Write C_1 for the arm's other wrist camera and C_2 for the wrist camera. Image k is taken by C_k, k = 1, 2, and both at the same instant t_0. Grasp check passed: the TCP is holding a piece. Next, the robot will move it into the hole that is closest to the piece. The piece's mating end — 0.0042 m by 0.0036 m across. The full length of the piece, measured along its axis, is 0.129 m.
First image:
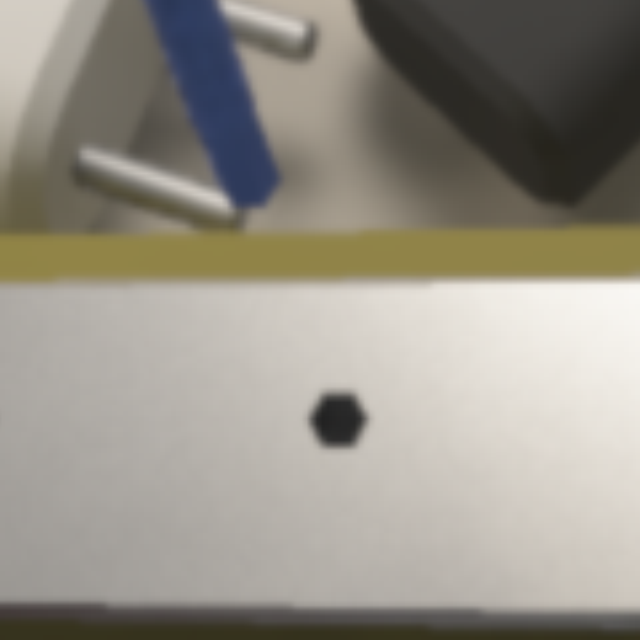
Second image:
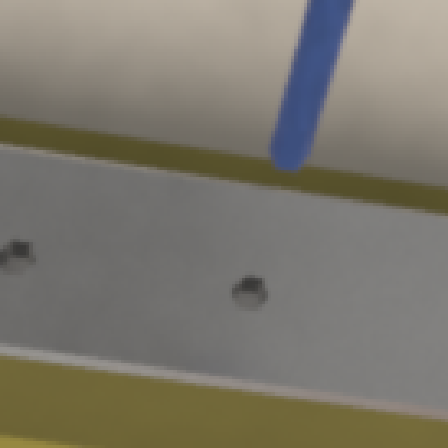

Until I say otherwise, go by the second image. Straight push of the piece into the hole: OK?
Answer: Yes. It's lined up and straight, so slide it straight in.
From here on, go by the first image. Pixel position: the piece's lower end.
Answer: [249, 182]
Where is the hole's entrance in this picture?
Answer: [338, 419]
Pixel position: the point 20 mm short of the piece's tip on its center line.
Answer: [192, 29]
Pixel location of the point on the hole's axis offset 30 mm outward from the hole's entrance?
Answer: [270, 236]
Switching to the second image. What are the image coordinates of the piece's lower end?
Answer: [288, 154]
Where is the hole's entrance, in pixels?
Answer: [250, 293]
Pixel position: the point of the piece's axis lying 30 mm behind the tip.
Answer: [327, 15]
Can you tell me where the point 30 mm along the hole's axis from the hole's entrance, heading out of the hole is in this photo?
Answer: [279, 187]
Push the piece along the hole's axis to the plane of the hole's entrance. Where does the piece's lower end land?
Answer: [250, 292]
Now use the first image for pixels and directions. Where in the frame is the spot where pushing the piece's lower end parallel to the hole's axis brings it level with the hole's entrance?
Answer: [338, 421]
